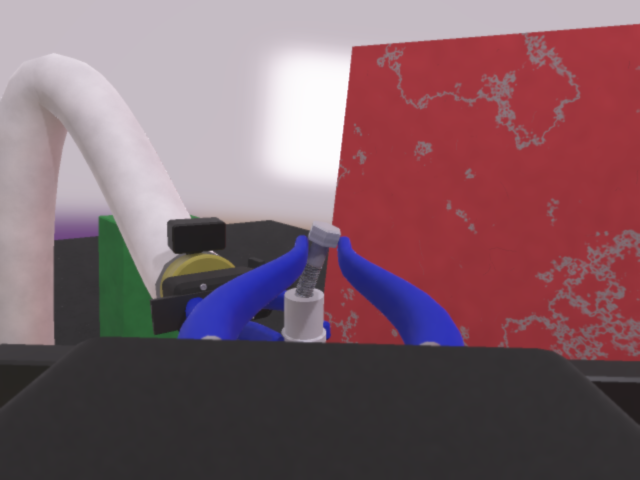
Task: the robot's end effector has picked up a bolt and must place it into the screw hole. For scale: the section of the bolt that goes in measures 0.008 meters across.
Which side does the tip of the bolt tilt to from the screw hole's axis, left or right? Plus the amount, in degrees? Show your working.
Tip at [303, 293]
30 mm back along its center line: [324, 233]
If it were straight, that would be at [304, 229]
The difference has a component of 20.8 px right
At about 2.3 px/mm, that's 20.8 / 2.3 = 9.0 mm
Its rear end leans asin(9.0 / 30) = 17° that way, so its tip points left
=> 17 degrees left

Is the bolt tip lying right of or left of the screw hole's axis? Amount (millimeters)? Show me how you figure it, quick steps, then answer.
Tip at [303, 293], screw hole at [304, 294]
Gap along the axis ≈ 5.1 mm
Pushed straight in, it lands at [303, 304]
Its miss has a component of 1.1 px left
Scale that way ≈ 2.12 px/mm
Offset = 1.1 / 2.12 = 0.5 mm
=> 0.5 mm left

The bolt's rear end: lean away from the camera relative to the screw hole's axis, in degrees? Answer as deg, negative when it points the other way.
-3

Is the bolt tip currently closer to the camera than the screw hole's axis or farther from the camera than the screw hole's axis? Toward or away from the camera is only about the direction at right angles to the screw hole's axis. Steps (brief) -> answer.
Tip at [303, 293], screw hole at [304, 294]
Gap along the axis ≈ 5.1 mm
Pushed straight in, it lands at [303, 304]
Its miss has a component of 10.0 px closer to the camera
Scale that way ≈ 0.82 px/mm
Offset = 10.0 / 0.82 = 12.2 mm
=> Closer
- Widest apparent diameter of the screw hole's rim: 19 px
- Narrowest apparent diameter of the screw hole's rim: 7 px
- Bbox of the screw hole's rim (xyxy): [294, 290, 314, 298]
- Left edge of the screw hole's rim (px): [294, 294]
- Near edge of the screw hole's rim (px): [304, 298]
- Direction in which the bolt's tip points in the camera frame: [-0.32, 0.91, 0.26]
